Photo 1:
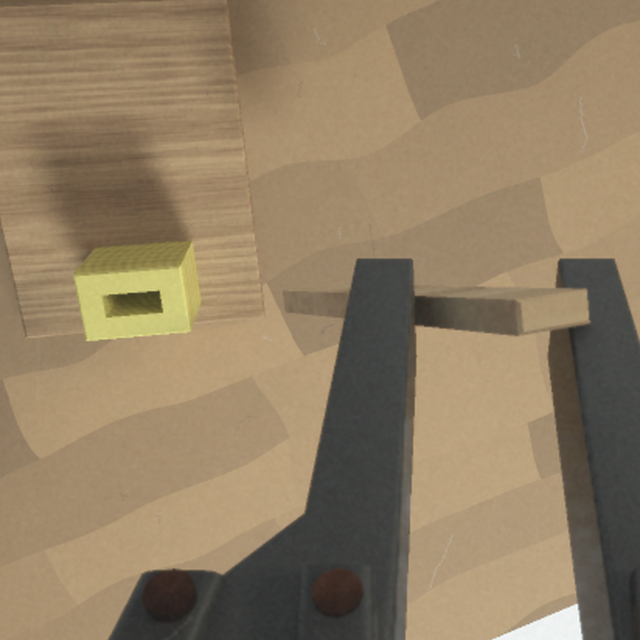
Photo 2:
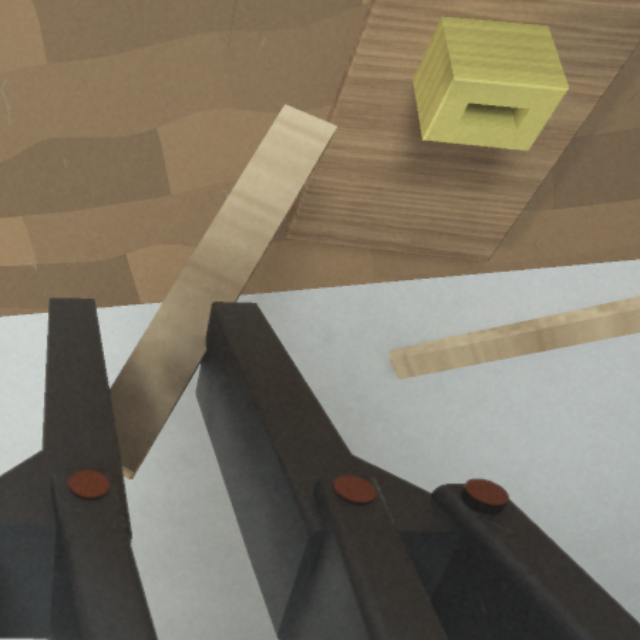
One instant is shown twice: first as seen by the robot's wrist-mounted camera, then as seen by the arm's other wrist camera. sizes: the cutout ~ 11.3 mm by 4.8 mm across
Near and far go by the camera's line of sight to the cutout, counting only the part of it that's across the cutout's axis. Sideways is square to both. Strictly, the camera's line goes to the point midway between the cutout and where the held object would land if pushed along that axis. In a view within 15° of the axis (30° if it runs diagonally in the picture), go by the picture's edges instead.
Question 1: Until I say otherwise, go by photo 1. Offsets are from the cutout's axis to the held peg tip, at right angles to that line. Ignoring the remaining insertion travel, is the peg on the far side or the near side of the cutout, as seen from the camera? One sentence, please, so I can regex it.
It is on the near side.

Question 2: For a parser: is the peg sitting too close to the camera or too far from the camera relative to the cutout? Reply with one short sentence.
It is too close to the camera.

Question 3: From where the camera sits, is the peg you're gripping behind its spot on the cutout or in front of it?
In front

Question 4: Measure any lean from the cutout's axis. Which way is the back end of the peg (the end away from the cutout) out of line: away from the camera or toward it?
Toward it

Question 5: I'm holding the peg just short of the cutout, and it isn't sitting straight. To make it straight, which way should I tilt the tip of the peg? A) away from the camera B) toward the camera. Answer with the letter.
B

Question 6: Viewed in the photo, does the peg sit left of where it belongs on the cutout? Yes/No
No

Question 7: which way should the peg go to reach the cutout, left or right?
left

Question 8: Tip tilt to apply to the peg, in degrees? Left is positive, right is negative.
-15.5°
